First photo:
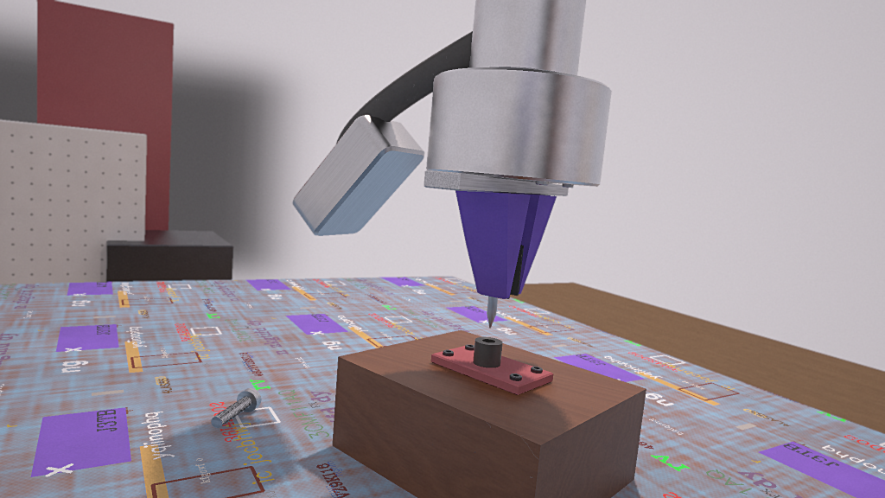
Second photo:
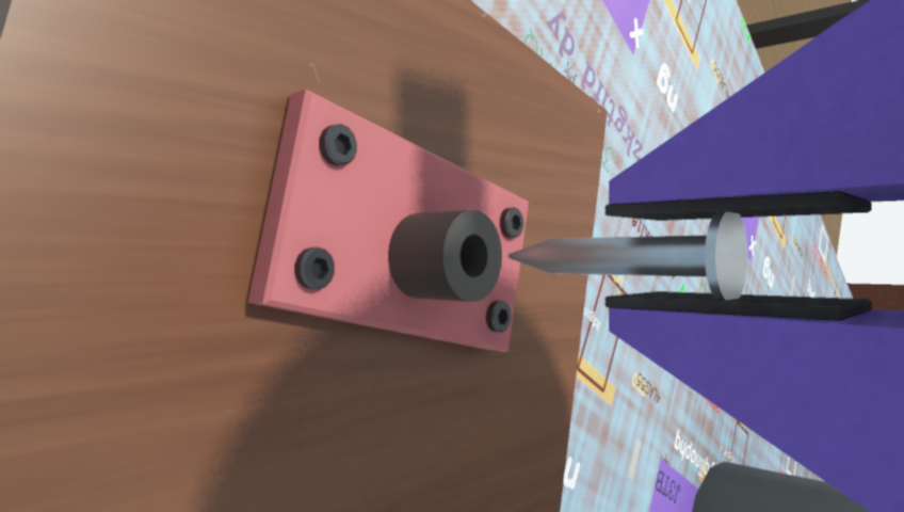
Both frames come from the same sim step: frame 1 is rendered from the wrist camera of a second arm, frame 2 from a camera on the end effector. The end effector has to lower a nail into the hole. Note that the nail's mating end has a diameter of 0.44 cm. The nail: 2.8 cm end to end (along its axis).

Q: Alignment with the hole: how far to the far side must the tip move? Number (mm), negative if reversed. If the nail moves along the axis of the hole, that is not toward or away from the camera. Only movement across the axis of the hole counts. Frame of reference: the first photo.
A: 0.0

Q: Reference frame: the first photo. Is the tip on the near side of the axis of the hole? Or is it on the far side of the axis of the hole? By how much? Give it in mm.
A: 0.0 mm

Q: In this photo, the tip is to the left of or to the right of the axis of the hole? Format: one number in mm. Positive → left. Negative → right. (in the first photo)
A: 0.1
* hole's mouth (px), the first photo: x=488, y=340
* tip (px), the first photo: x=490, y=327
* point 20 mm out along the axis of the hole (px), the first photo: x=493, y=297
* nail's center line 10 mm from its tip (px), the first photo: x=492, y=306
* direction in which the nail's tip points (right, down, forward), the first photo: [-0.09, 0.99, 0.12]
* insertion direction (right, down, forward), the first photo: [-0.09, 0.99, 0.12]
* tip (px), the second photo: x=509, y=256
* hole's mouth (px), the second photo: x=474, y=255
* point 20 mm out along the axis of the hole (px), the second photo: x=606, y=256
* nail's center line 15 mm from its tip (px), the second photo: x=614, y=256
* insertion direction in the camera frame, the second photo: [-0.75, 0.00, 0.67]
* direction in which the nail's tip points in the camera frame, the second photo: [-0.75, 0.00, 0.66]
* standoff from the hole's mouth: 6.0 mm
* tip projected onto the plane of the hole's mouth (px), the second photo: x=473, y=255
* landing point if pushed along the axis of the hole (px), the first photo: x=488, y=340

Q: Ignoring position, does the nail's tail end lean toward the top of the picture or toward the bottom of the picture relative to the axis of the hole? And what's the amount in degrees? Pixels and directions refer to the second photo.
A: 0.1° up
